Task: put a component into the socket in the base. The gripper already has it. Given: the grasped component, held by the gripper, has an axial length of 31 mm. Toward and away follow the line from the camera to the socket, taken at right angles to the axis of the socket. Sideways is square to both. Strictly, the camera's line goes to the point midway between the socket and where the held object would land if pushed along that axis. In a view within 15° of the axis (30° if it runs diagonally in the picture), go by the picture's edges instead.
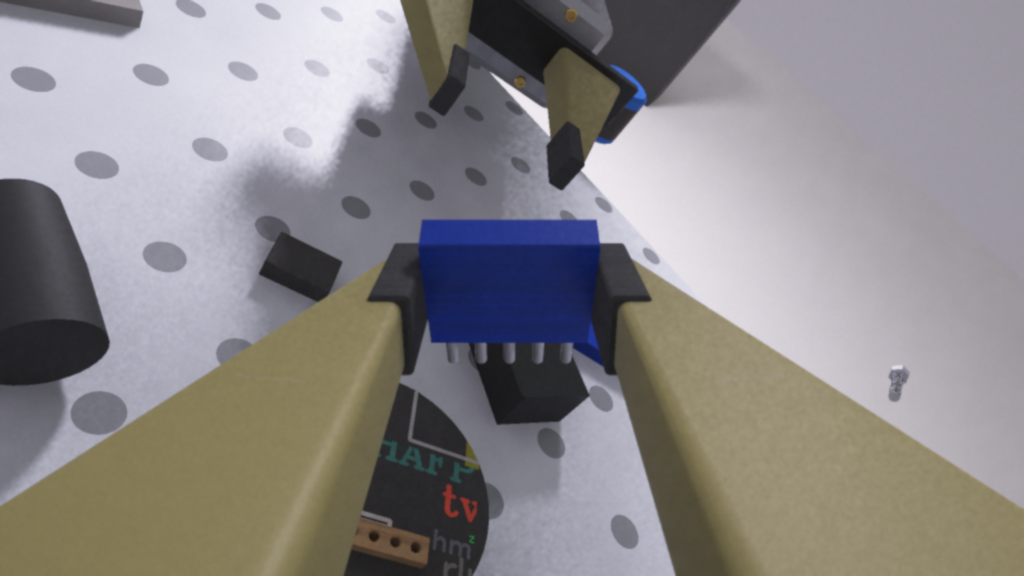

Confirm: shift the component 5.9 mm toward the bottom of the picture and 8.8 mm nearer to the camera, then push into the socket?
No. Tilt the component's back end 24° toward the bottom of the picture and 21° further from the camera, pivoting on its leading end. Then make that move, and slide it straight in.
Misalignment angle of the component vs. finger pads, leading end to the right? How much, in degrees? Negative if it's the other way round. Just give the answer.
0
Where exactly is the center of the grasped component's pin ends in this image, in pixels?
(509, 359)
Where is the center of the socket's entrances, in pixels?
(374, 535)
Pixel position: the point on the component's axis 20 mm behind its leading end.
(509, 282)
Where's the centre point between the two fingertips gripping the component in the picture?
(509, 276)
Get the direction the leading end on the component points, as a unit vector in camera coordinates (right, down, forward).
[0.00, 0.68, 0.73]
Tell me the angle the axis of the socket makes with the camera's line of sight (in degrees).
31°
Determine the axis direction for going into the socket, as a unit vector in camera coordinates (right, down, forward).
[-0.52, 0.60, 0.60]
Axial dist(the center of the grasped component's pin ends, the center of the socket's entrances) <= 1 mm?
no
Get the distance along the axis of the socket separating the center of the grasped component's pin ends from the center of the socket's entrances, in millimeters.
56.5 mm
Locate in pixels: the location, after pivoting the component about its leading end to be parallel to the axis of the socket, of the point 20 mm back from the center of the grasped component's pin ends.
(573, 292)
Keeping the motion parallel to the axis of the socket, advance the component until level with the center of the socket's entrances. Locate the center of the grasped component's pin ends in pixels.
(381, 491)
